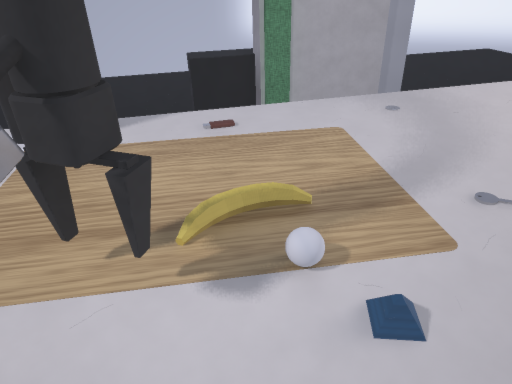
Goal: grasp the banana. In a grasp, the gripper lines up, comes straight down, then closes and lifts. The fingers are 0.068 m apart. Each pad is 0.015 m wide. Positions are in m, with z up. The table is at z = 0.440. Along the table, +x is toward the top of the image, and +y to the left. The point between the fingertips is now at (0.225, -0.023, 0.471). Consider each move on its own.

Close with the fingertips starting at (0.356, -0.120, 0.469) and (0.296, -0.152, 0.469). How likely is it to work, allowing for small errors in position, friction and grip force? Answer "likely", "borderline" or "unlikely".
unlikely

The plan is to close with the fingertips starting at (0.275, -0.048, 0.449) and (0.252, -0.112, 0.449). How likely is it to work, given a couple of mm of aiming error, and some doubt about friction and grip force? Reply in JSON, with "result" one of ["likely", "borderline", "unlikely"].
{"result": "unlikely"}

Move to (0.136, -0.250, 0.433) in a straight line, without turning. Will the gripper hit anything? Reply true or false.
true
